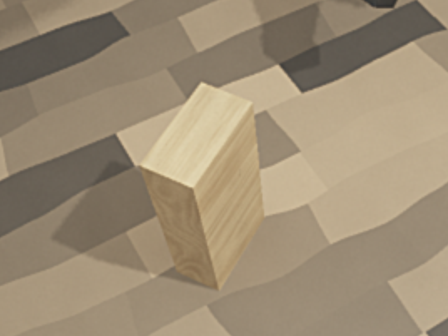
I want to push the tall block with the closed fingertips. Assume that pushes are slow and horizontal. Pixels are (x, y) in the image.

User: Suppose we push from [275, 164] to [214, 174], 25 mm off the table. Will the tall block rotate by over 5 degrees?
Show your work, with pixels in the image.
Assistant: In the image, it goes mostly left.
The center of mass is at [211, 195]. Projected to the push's height, it's at [215, 216].
The push's line passes above the center of mass.
Pushing left, above the center of mass, turns it counterclockwise.
Answer: Yes.
